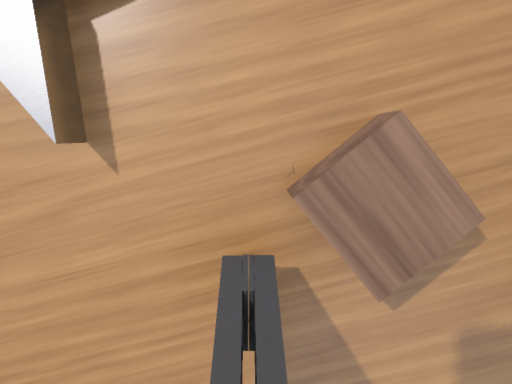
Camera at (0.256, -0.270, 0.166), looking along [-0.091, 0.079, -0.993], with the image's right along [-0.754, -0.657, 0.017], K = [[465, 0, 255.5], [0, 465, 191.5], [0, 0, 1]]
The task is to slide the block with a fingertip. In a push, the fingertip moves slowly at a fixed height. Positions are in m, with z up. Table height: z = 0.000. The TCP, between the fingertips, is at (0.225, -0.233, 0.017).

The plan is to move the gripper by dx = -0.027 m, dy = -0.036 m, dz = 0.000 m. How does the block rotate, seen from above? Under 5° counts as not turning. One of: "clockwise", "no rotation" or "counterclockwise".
counterclockwise

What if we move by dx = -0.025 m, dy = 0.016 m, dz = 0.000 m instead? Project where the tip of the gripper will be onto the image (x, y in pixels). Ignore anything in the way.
(274, 364)

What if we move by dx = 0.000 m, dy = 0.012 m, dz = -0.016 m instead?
(226, 294)
